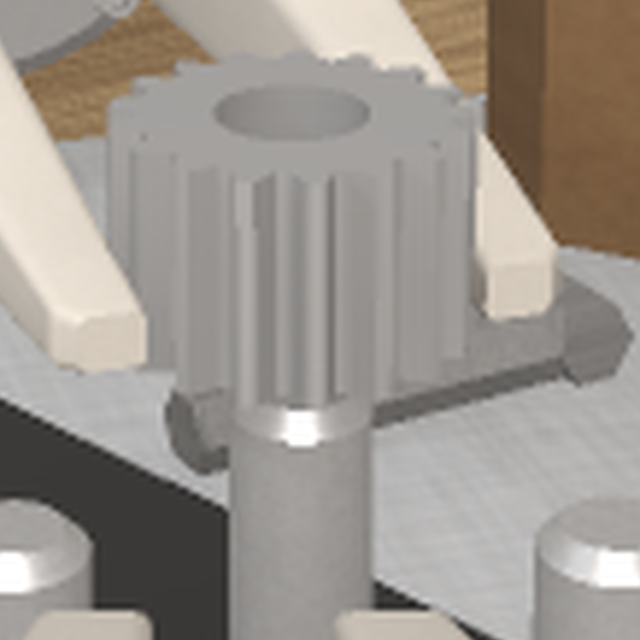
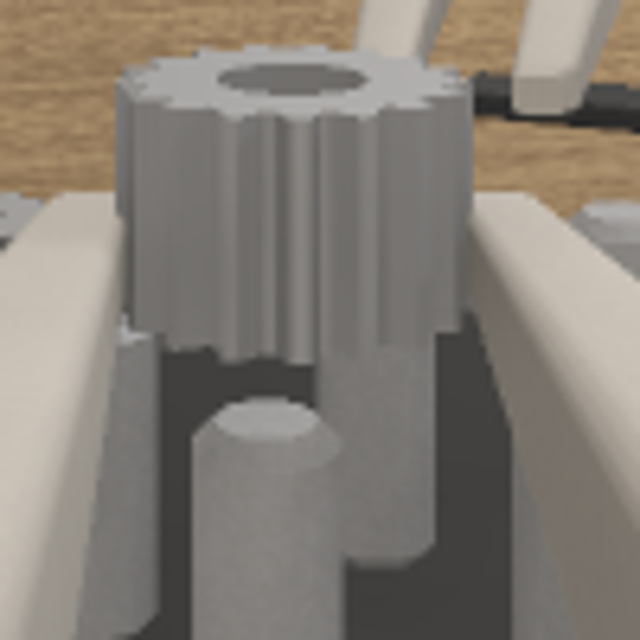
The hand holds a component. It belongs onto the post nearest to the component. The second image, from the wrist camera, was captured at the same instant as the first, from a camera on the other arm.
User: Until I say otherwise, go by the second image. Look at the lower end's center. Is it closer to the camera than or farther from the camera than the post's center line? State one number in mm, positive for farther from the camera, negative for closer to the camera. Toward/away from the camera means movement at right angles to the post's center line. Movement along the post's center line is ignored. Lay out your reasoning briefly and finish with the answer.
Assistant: The second image: lower end at (292, 302), post at (266, 419)
The first image: lower end at (291, 326), post at (300, 387)
Let g be the gap along the axis, d the offset away from the second image's camera, and s the offset to the right in the second image
s ≈ 1.8 mm
In the second image it looks 7.7 mm out along the axis: 0.93 g + 0.36 d = 7.7
In the first image it looks 4.2 mm out along the axis: 0.89 g - 0.43 d - 0.13 s = 4.2
Solving: g = 6.8 mm, d = 3.8 mm
Answer: 3.8
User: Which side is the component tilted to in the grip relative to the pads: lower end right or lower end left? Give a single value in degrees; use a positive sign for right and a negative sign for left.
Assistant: 0
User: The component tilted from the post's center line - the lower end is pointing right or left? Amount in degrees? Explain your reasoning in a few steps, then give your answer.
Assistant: Lower end at (292, 302)
10 mm back along its center line: (292, 161)
If it were straight, that would be at (292, 161)
The difference has a component of 0.0 px left
At about 14.15 px/mm, that's 0.0 / 14.15 = 0.0 mm
Its top leans asin(0.0 / 10) = 0° that way
Answer: 0 deg
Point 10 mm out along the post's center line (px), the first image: (301, 258)
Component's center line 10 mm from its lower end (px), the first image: (291, 192)
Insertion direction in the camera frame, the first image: [0.01, 0.96, 0.28]
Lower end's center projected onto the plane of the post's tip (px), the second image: (292, 398)
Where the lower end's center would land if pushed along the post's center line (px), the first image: (291, 414)
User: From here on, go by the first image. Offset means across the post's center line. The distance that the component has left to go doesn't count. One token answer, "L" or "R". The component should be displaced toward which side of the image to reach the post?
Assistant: R
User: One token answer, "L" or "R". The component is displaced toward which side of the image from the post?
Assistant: L
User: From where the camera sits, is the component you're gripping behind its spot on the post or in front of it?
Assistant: In front
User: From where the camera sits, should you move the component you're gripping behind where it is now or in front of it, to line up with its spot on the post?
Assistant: Behind
